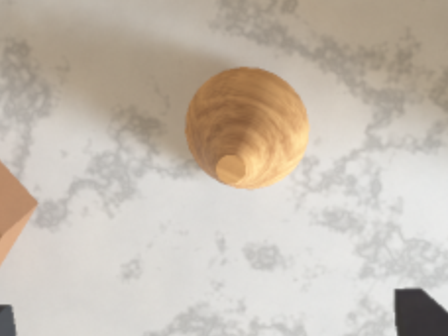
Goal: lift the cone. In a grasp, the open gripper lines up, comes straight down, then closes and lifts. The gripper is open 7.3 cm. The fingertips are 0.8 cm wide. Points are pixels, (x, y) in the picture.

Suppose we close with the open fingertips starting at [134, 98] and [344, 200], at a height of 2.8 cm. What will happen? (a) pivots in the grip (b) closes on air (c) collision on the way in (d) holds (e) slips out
d
